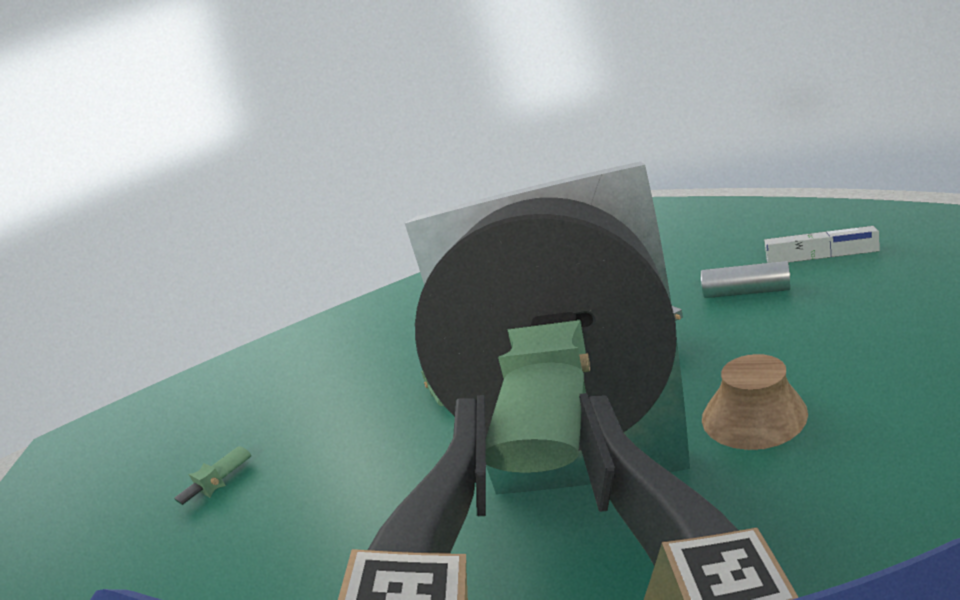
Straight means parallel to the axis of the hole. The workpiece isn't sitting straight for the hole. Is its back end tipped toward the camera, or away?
Away

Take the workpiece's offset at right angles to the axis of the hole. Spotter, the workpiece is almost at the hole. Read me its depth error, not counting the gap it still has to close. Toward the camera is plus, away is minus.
+2 mm

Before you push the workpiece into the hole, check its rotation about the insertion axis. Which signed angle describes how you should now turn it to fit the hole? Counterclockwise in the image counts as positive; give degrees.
+3.0°

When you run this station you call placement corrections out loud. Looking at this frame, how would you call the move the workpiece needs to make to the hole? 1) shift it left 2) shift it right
2

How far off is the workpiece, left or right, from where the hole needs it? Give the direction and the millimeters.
5 mm left

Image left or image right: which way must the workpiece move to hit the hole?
Image right

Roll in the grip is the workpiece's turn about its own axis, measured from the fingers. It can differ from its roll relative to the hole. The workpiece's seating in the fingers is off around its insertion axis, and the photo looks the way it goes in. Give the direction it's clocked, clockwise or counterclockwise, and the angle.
counterclockwise, 13.6°

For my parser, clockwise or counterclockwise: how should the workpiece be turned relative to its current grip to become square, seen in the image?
clockwise

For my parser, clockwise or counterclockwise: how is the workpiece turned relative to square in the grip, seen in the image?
counterclockwise
